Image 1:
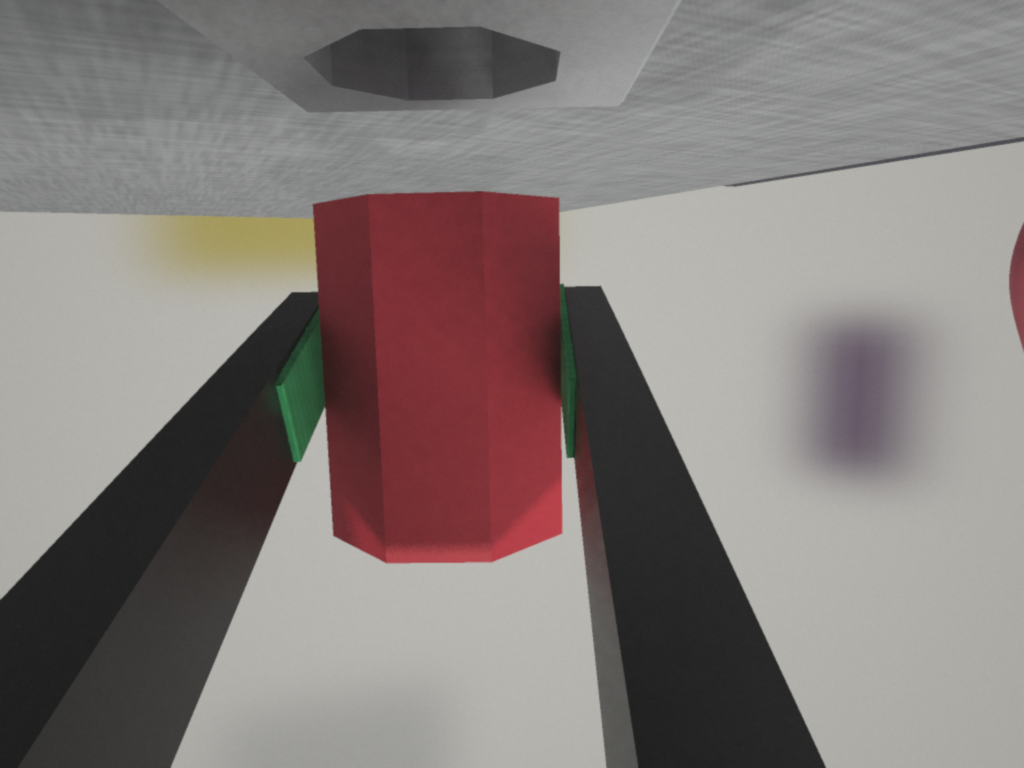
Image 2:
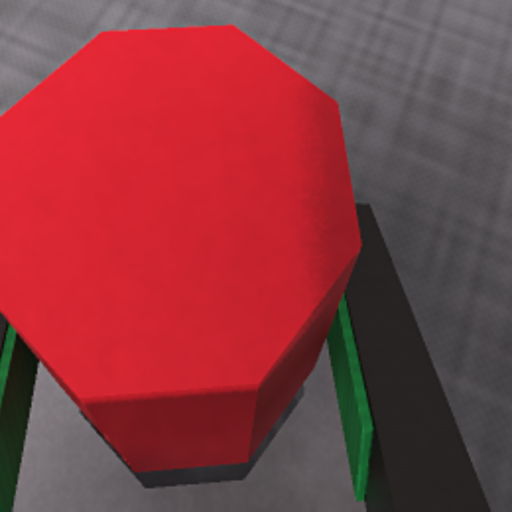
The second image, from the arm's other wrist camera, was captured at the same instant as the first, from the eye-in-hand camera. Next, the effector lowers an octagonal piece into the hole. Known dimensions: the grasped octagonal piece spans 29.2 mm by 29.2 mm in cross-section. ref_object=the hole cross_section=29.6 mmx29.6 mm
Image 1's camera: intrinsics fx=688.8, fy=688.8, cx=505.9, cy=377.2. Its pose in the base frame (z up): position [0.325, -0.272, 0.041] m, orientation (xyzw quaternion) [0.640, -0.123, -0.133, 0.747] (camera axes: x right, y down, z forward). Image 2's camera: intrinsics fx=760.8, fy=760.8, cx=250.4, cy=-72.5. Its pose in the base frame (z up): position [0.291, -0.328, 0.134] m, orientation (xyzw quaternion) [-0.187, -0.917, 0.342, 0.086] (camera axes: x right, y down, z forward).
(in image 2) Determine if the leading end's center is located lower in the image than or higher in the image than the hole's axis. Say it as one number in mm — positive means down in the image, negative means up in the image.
+0.2

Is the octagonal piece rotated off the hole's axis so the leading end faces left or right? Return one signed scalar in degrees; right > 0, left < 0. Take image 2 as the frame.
0
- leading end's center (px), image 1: [441, 205]
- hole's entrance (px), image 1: [437, 70]
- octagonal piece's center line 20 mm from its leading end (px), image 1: [446, 362]
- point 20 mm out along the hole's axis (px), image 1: [442, 235]
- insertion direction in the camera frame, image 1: [-0.01, -0.99, -0.15]
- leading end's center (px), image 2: [188, 320]
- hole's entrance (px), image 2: [192, 351]
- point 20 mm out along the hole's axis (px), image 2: [187, 310]
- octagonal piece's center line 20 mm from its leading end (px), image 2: [180, 266]
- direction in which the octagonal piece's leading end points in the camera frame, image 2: [-0.02, 0.66, 0.75]
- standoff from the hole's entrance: 16.3 mm
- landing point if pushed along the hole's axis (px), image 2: [192, 352]
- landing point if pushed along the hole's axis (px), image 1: [437, 69]
